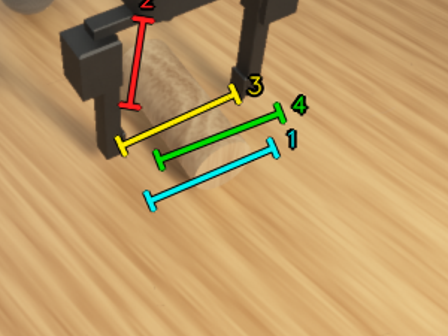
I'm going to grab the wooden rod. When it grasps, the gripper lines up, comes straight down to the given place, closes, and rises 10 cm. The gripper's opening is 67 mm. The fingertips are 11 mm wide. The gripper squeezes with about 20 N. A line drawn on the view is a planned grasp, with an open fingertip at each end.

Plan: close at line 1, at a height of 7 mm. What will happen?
It's held firmly, and lifts cleanly.
